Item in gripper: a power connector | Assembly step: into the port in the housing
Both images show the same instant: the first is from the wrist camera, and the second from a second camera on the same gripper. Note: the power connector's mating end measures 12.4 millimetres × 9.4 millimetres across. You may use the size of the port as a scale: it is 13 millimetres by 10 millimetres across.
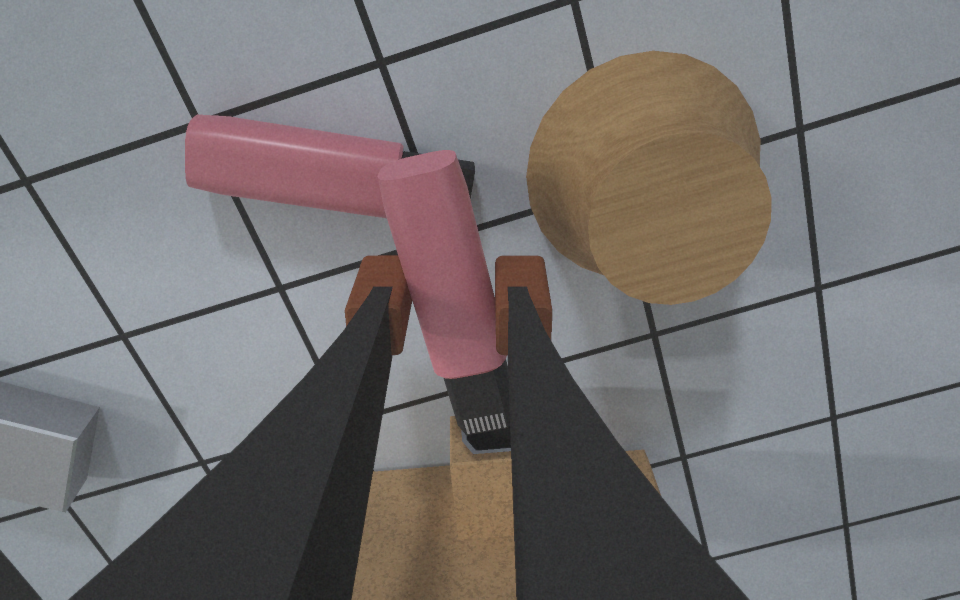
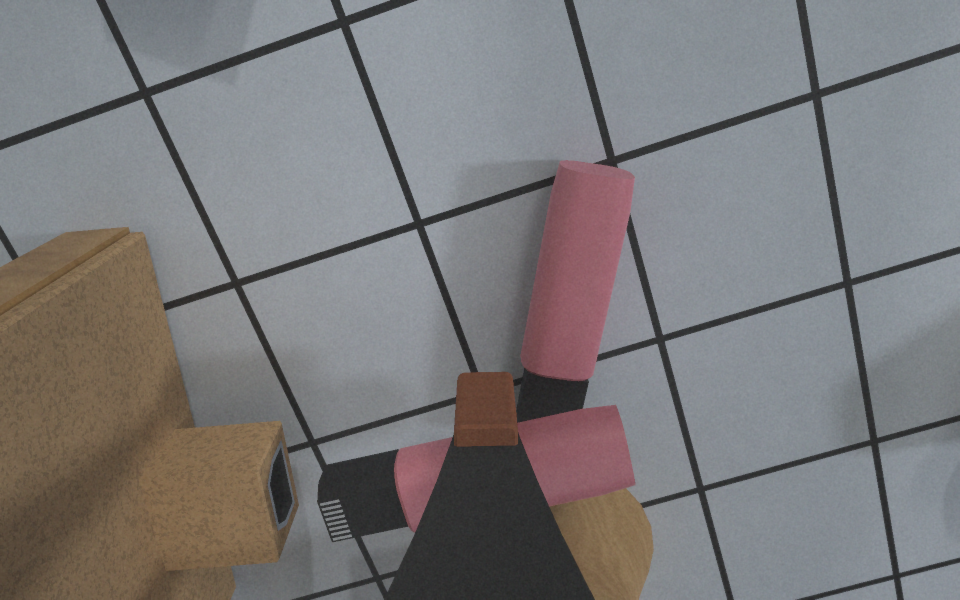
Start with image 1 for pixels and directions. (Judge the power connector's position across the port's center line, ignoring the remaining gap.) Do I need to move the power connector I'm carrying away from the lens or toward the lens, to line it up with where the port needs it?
I need to move it away from the lens.
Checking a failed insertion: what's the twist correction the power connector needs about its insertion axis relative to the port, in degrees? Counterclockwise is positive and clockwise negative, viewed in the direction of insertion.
2°
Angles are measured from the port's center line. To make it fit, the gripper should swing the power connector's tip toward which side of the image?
Left
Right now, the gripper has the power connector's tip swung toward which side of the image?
Right
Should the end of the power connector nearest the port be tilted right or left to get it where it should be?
left
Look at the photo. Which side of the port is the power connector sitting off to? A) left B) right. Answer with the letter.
A
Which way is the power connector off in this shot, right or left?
It's off to the left.
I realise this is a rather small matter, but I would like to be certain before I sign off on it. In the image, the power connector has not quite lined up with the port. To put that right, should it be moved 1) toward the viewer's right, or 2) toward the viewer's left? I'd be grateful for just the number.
1
